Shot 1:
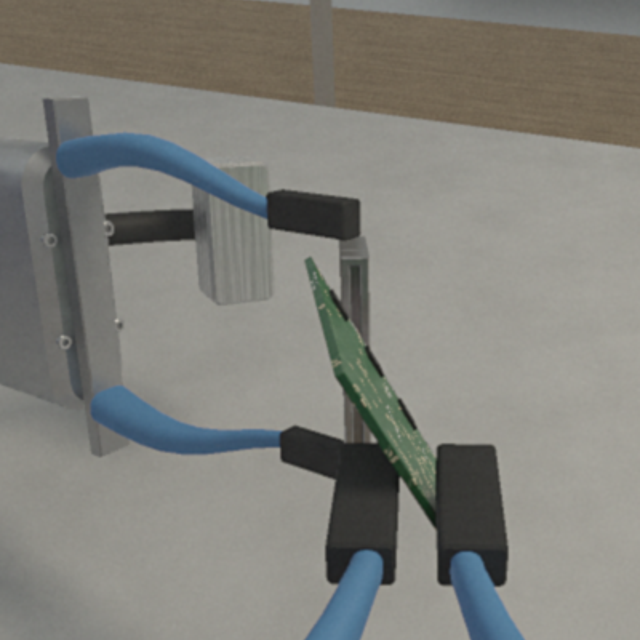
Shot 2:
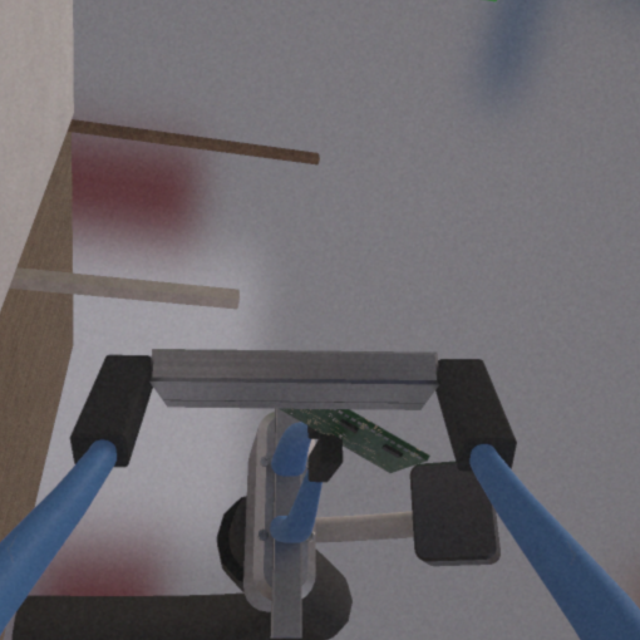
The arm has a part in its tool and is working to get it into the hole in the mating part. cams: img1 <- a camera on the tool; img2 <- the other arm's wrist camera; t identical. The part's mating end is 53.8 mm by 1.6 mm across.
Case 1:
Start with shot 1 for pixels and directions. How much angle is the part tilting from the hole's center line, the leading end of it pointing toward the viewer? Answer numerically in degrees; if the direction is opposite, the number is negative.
1.9

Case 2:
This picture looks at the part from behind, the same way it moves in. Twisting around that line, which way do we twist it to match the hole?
Clockwise.

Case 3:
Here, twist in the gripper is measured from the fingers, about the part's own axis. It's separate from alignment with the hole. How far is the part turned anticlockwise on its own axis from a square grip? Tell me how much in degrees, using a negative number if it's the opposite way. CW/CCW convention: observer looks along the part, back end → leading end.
29.3

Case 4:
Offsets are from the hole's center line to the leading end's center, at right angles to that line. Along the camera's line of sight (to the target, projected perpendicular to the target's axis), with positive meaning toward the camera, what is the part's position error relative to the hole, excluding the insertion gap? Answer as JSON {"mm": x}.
{"mm": 11.9}

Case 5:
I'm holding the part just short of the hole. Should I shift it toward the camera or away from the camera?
I should shift it away from the camera.

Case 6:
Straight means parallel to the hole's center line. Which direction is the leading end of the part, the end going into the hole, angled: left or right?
left

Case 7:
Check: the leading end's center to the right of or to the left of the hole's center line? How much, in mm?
right, 3.8 mm

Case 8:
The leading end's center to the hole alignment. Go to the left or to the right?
left
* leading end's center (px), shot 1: (371, 360)
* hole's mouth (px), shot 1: (357, 375)
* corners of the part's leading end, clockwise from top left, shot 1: (305, 262), (312, 258), (431, 448), (425, 452)
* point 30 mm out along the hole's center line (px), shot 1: (361, 425)
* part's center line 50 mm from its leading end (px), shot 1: (413, 470)
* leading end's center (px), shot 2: (339, 406)
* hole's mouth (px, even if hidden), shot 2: (294, 394)
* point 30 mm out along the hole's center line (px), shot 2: (294, 421)
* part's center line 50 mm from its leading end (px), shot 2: (326, 428)
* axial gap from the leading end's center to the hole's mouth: 23.2 mm
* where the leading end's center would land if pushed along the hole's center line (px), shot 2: (345, 384)
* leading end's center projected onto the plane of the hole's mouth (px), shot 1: (367, 327)

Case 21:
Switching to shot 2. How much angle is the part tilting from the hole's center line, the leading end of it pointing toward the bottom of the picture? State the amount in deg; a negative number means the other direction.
5.0

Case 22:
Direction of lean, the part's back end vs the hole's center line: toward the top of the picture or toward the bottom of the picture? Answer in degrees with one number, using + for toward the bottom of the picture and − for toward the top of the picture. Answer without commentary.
-5.0

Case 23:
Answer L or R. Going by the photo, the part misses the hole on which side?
R
